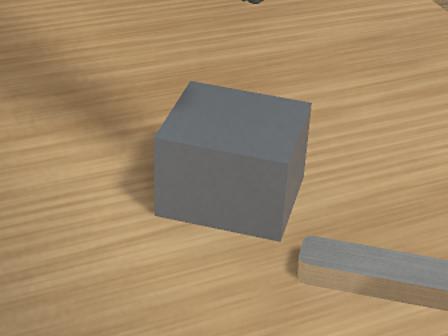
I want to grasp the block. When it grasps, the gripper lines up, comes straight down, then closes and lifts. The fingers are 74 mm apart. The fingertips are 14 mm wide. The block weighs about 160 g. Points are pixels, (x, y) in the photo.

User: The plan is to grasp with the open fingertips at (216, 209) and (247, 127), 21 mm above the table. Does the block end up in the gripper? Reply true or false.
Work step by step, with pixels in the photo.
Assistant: Way in: clear.
The fingers overlap it by 27 mm from their tips.
Width at the pads: 57 mm
Once gripped, the pads press on it head-on.
Weight: about 160 g
Center of mass: (234, 158), 0 mm horizontally from the middle of where it's gripped
The pads can hold that.
Answer: true
